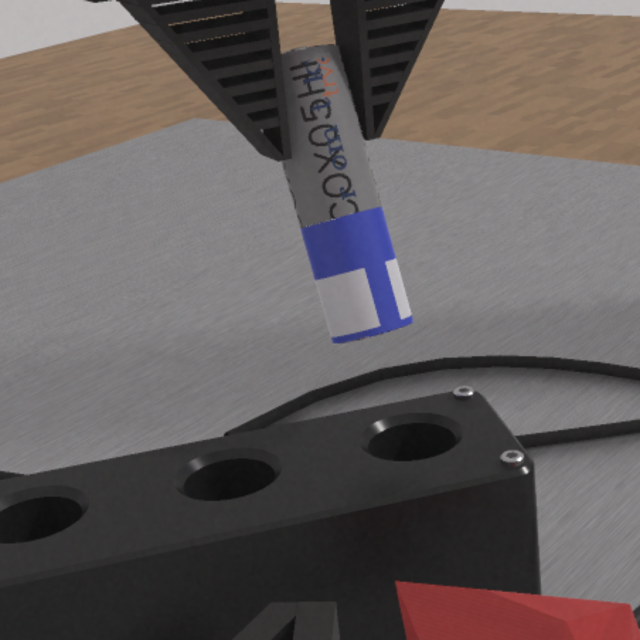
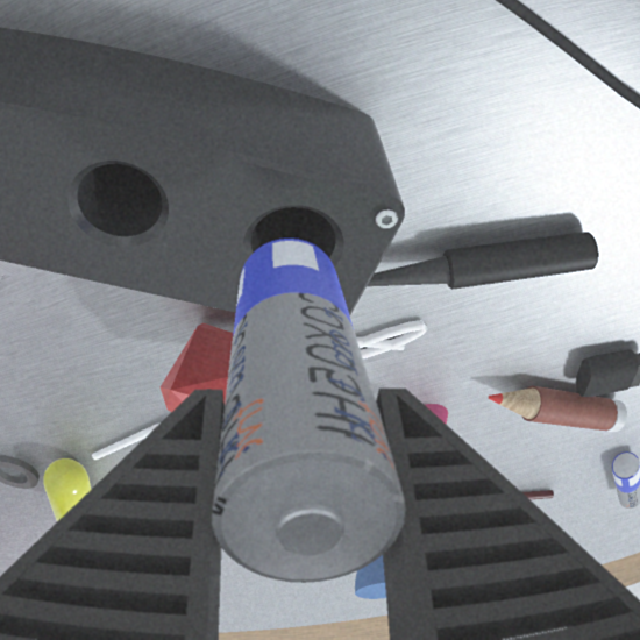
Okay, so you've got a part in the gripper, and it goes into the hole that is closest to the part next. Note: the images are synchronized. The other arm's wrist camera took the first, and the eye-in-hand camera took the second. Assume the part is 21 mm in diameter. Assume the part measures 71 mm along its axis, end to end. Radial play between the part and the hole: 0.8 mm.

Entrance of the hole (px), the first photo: [411, 436]
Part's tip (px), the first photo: [373, 333]
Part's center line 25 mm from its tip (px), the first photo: [346, 236]
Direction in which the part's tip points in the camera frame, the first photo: [0.26, 0.96, 0.15]
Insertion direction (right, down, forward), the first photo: [0.07, 0.90, 0.44]
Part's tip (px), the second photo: [288, 284]
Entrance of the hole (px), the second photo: [293, 247]
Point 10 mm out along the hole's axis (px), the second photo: [294, 271]
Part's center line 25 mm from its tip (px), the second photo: [293, 337]
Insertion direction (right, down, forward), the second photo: [0.00, -0.70, 0.72]
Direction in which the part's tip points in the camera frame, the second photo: [0.00, -0.40, 0.92]
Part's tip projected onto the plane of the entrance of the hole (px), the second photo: [285, 215]
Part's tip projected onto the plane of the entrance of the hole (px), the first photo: [383, 425]
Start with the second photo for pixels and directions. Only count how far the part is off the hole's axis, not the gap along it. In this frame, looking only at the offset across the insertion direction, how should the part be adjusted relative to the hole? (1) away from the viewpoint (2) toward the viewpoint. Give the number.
1
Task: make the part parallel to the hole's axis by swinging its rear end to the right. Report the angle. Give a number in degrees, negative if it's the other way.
-1
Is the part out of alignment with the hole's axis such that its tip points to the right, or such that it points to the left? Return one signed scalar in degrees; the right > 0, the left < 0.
-1
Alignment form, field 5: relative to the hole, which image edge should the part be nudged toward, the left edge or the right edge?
Right edge
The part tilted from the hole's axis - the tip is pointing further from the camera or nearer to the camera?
Further
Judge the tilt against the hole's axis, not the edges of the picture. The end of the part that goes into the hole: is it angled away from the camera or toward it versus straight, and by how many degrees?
Away from the camera, 20°
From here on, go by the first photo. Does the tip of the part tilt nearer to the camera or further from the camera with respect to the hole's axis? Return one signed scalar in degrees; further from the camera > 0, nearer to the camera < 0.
-18
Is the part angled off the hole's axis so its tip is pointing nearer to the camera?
Yes
